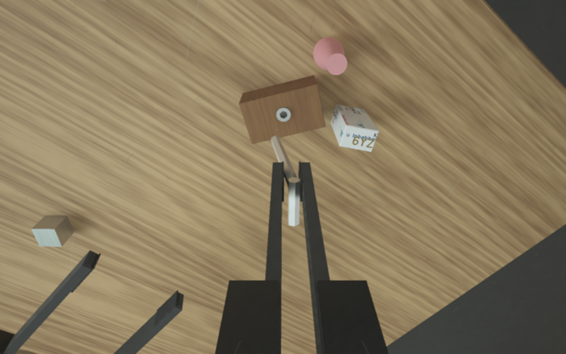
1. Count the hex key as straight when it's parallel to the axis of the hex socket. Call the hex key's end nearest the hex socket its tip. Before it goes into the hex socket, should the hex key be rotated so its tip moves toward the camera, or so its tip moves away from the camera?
It should be rotated so its tip moves toward the camera.
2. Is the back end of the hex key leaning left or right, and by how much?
Right, 9.2°
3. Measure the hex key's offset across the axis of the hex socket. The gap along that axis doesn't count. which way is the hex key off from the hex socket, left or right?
left
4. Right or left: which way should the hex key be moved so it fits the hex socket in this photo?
right
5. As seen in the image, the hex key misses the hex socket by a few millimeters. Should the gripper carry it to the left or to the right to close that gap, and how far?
To the right, 6.3 mm
